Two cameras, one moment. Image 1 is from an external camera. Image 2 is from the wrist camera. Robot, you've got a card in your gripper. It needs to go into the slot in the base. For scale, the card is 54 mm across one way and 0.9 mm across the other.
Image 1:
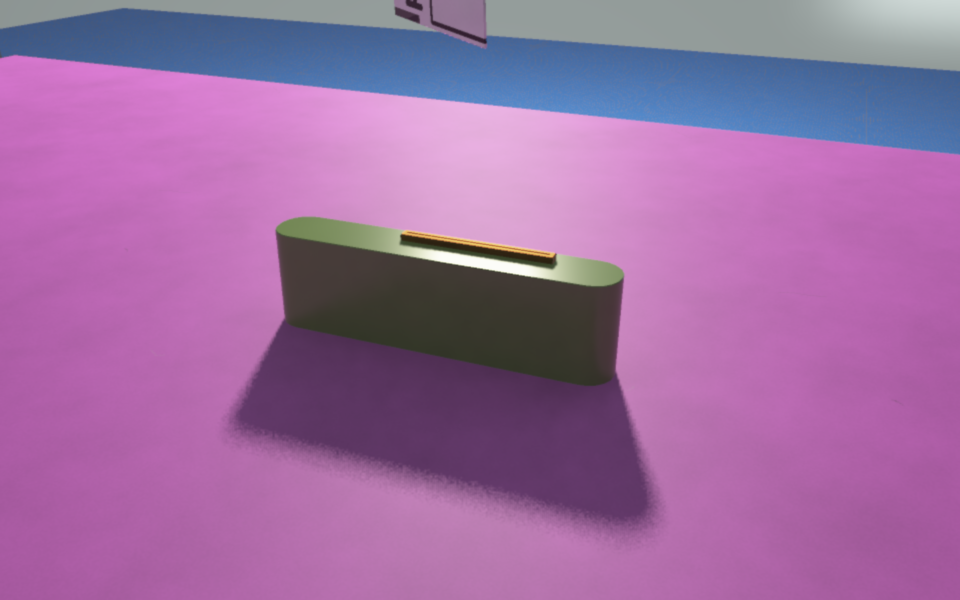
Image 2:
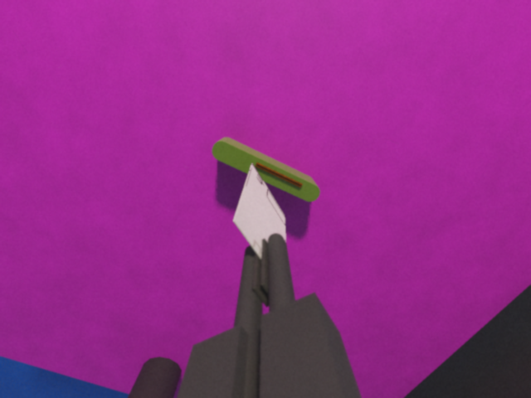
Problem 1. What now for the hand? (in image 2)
Tilt the card's rear end 2.7° right and 5.5° up in the image, pivoting on its leading end. Roll it 34.5° counterclockwise, as seen from its rear end. Move the card 12 mm right and 6 mm down in the image. Then push it straight in.
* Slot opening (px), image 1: (476, 243)
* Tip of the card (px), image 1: (437, 30)
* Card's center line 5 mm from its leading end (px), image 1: (436, 14)
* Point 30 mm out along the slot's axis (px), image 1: (477, 161)
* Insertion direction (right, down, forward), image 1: [-0.01, 0.90, 0.45]
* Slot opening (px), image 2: (279, 175)
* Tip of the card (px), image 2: (268, 191)
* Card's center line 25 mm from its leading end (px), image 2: (267, 205)
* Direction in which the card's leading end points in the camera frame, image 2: [0.05, -0.44, 0.90]
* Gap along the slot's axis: 72 mm
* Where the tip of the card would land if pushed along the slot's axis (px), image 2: (268, 170)
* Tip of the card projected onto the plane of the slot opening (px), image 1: (440, 237)

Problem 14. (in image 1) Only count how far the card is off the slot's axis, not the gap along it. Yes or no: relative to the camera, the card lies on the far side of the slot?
Yes

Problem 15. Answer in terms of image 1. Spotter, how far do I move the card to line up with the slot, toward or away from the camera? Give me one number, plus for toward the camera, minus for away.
+5 mm

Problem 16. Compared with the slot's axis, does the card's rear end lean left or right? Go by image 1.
Left
